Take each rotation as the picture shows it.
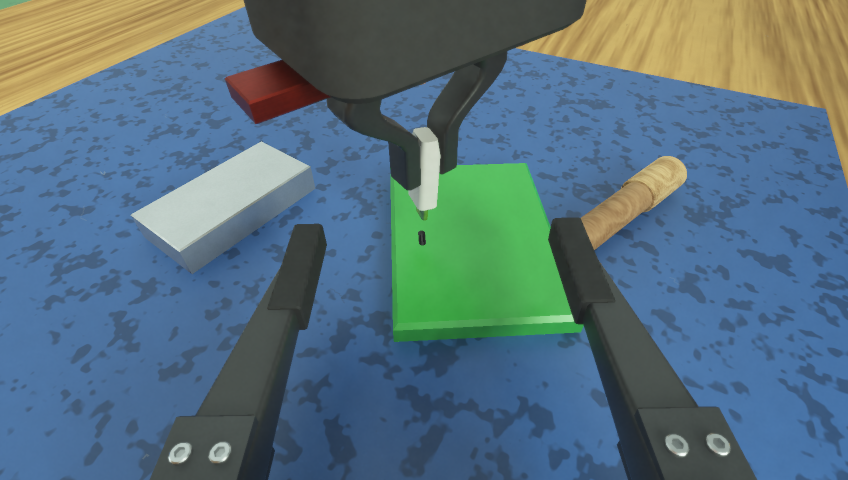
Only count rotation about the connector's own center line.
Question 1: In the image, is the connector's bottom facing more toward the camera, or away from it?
Away

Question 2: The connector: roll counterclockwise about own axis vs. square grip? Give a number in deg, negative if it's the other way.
-15
